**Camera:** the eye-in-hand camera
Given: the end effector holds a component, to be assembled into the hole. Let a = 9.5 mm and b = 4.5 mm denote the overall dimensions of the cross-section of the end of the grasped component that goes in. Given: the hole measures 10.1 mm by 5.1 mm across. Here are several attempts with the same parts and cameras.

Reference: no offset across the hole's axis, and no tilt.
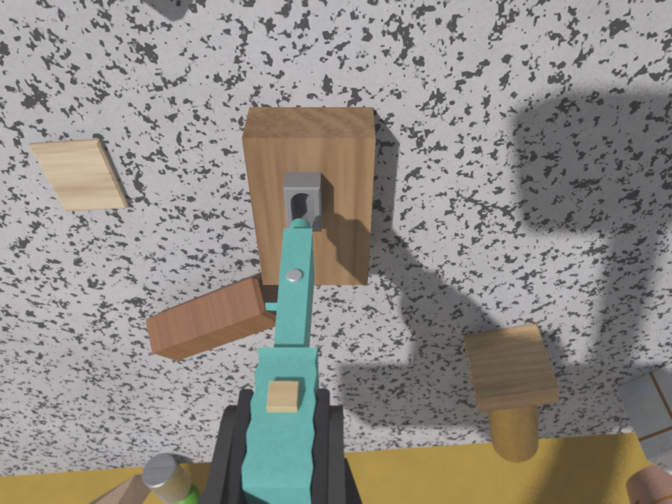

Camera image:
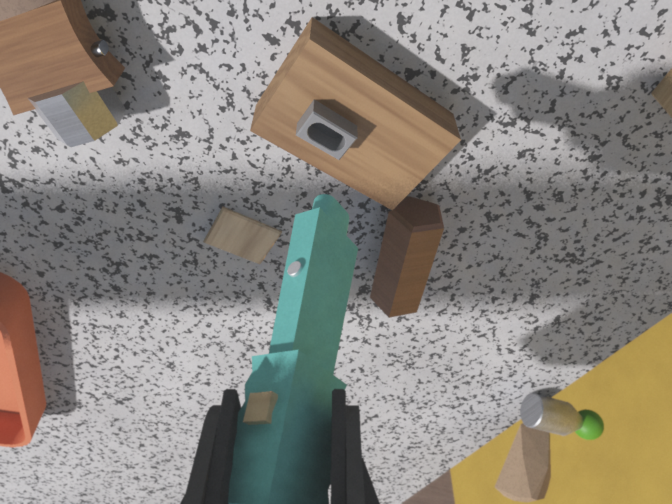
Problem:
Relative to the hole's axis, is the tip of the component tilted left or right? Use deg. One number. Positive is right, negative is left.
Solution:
8

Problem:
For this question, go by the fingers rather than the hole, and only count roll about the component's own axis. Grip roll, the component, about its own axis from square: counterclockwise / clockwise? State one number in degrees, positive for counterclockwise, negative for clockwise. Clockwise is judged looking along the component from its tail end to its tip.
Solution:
32

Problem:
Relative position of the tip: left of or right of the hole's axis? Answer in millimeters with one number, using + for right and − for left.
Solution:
1.6

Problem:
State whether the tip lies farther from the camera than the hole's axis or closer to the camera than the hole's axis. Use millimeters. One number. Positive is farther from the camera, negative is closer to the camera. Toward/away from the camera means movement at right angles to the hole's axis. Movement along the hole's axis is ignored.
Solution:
-2.4

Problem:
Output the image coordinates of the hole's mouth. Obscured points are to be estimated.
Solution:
(326, 137)

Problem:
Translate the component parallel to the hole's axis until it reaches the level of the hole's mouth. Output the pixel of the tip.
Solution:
(333, 129)

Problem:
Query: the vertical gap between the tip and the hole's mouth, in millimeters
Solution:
30.2 mm

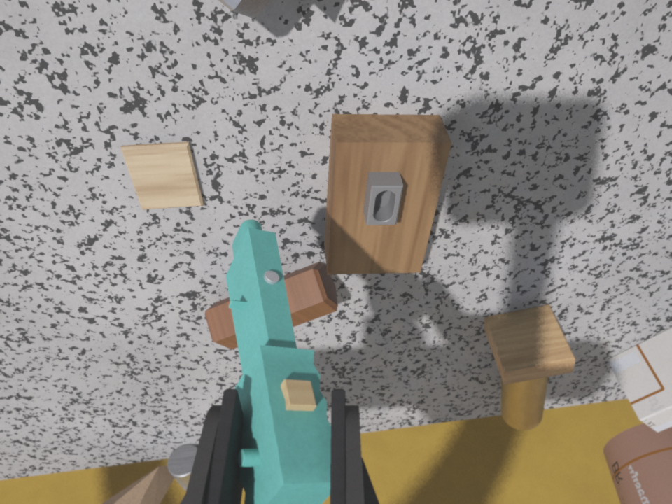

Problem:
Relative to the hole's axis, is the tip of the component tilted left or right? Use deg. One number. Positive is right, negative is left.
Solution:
-8

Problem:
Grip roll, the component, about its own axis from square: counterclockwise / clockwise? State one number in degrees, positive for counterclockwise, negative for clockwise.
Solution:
-27

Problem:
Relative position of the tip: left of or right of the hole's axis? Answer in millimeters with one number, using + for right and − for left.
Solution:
-32.5

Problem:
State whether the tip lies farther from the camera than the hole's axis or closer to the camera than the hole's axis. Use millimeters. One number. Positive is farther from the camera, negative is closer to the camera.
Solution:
-12.2

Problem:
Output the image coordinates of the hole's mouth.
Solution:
(384, 206)

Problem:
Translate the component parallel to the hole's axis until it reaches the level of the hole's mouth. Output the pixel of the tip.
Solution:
(248, 181)

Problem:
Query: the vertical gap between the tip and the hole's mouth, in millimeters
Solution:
19.0 mm

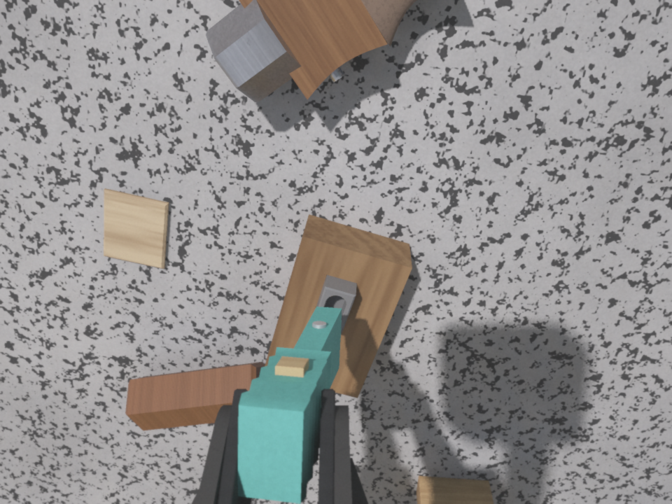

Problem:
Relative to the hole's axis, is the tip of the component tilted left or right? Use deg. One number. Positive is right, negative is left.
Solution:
6

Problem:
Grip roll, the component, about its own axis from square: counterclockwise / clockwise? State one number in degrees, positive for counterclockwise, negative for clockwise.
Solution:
-2

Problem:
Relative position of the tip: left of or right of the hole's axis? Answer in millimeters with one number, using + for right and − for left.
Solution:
0.2

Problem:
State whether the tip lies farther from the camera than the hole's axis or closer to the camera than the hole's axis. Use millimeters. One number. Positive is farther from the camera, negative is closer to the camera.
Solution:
-1.5

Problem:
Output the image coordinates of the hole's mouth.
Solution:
(333, 312)

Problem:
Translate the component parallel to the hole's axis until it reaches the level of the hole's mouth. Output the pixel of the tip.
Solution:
(334, 307)

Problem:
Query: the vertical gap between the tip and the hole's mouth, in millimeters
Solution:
9.3 mm

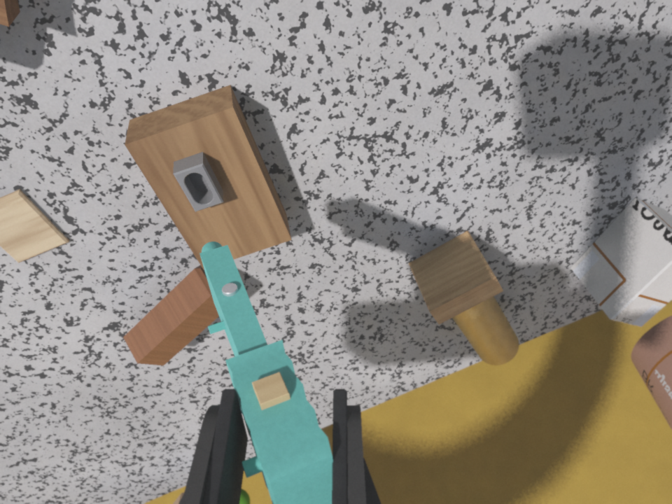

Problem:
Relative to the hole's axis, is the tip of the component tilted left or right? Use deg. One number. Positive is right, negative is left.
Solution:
-11

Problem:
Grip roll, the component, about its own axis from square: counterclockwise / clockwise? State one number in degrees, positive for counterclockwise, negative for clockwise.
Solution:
4

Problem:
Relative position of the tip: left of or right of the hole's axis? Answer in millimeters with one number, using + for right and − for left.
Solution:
3.1

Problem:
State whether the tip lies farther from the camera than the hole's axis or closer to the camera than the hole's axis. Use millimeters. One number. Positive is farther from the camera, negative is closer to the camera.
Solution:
-2.7

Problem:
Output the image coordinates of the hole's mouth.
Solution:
(199, 189)

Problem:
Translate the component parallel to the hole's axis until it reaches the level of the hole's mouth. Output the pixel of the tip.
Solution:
(211, 180)

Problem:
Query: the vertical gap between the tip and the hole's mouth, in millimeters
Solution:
30.5 mm

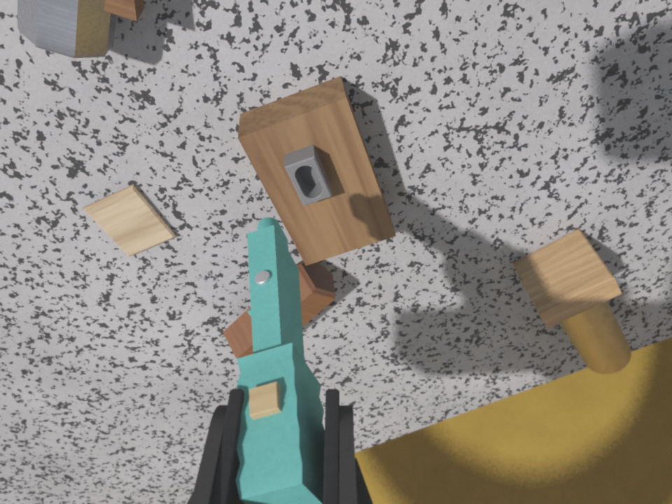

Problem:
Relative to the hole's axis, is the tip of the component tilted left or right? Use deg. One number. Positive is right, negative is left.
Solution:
-2

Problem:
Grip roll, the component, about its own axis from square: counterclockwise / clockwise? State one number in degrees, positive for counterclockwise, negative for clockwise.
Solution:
17

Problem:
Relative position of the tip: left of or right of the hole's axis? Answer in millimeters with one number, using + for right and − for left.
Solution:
-9.0

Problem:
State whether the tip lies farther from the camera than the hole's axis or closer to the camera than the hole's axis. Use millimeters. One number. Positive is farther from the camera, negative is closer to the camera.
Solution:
-3.9

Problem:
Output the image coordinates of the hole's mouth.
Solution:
(309, 182)

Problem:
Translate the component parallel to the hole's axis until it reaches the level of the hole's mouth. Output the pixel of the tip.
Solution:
(272, 171)

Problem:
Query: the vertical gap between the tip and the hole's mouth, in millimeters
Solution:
24.8 mm

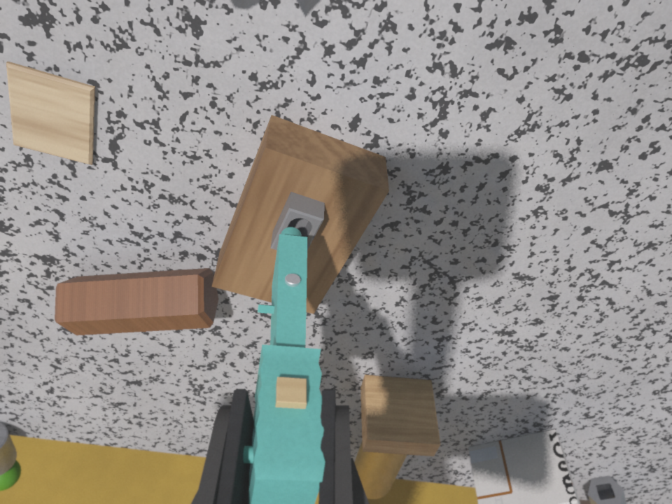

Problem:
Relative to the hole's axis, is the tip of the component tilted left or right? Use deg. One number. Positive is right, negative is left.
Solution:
-3

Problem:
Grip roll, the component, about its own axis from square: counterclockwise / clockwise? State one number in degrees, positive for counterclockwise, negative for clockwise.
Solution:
-11

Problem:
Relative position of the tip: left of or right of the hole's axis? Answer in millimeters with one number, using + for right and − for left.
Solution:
-1.3

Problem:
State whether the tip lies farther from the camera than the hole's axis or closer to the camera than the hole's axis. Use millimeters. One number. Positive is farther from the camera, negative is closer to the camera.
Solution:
-0.4

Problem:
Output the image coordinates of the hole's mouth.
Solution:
(296, 235)

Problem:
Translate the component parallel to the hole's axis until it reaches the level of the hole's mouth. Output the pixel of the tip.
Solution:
(290, 233)

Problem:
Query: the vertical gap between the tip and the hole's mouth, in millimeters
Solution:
3.2 mm

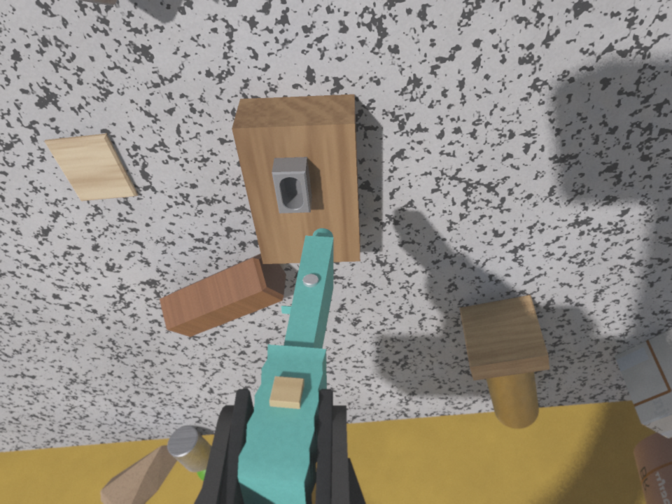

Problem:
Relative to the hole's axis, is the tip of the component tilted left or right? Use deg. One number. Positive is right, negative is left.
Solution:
5

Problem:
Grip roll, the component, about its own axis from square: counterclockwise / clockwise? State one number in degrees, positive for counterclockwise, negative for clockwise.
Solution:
0

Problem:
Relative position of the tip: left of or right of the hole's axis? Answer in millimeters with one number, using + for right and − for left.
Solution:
8.3

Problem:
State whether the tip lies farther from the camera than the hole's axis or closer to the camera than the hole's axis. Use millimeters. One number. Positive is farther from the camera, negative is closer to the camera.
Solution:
-2.1

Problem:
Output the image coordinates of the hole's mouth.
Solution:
(291, 194)

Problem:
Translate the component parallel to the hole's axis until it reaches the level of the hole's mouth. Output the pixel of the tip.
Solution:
(326, 190)

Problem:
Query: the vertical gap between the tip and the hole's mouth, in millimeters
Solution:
18.4 mm
